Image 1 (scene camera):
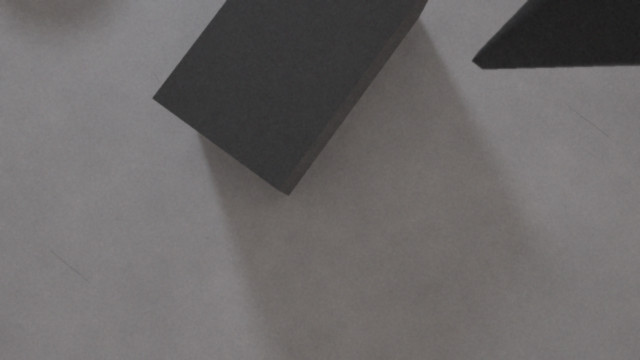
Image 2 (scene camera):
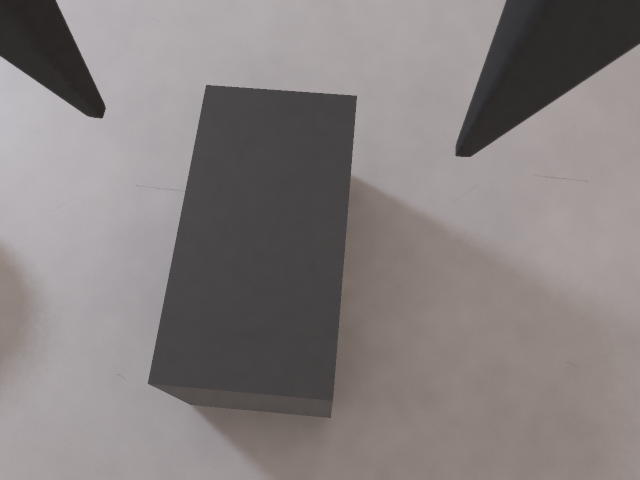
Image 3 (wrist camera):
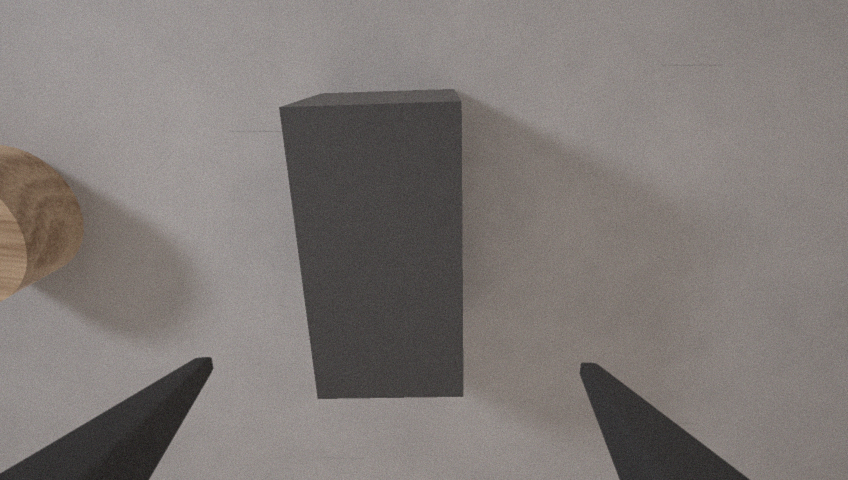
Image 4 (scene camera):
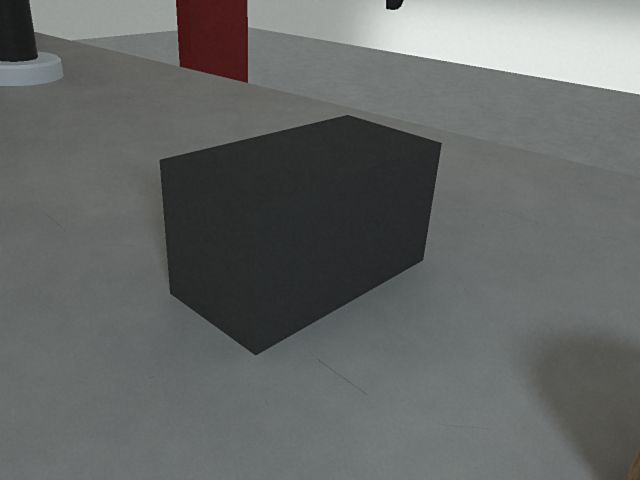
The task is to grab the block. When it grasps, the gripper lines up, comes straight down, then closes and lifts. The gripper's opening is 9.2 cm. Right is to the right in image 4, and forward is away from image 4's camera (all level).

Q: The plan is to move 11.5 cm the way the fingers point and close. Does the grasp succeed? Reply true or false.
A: true
